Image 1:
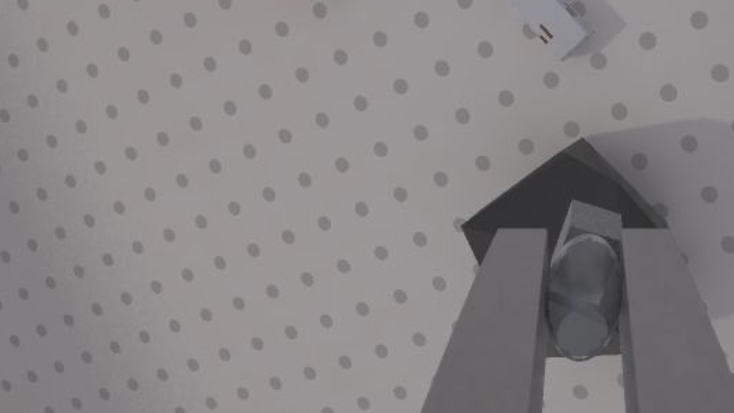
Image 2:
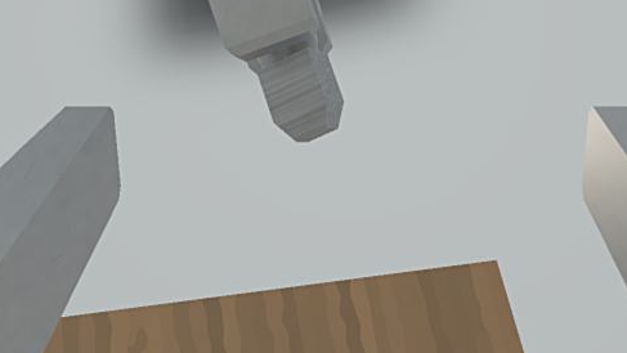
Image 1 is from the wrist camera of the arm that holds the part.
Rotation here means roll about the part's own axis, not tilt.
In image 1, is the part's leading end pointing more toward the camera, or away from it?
Away
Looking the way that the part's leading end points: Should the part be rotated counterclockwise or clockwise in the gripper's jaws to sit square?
Counterclockwise
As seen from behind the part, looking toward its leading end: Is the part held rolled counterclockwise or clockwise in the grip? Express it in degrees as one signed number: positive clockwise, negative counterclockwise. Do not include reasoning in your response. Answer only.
18
